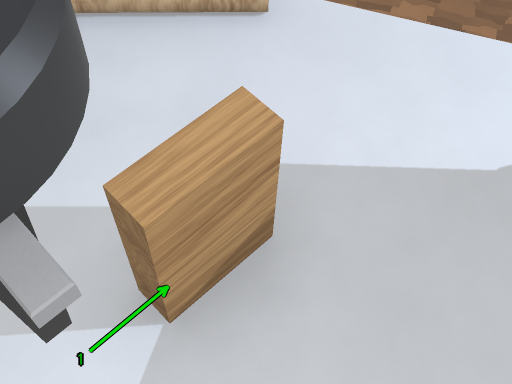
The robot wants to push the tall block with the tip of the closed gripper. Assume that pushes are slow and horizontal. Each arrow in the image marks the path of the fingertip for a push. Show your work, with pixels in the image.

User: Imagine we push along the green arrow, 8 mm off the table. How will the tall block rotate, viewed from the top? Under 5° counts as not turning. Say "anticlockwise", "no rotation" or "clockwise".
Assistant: Center of mass: [202, 215]
Path: [90, 350] to [167, 287]
The line of the push goes through the center of mass.
That leaves almost no lever to turn it.
Answer: no rotation
